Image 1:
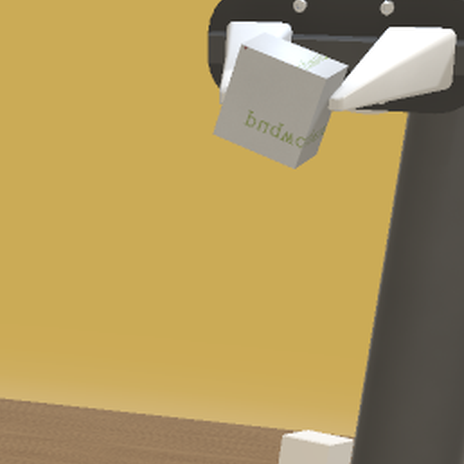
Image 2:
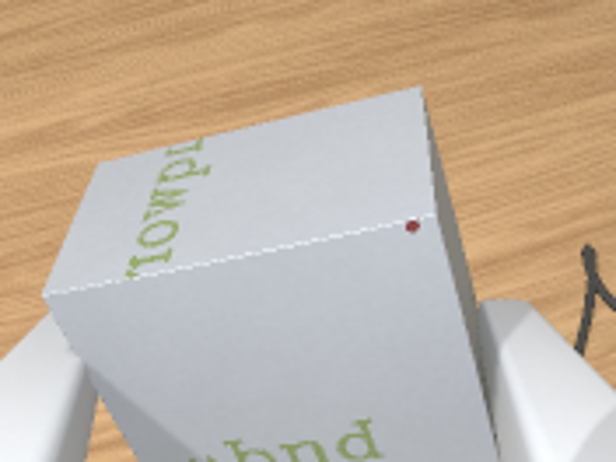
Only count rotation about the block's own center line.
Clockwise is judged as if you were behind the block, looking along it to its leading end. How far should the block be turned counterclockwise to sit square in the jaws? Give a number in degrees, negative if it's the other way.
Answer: -17
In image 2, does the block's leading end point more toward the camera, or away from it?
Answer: Away
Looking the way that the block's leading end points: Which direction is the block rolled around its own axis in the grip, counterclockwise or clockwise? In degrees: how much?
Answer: 17 deg counterclockwise
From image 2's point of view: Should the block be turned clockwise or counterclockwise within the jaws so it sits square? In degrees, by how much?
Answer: 17 deg clockwise
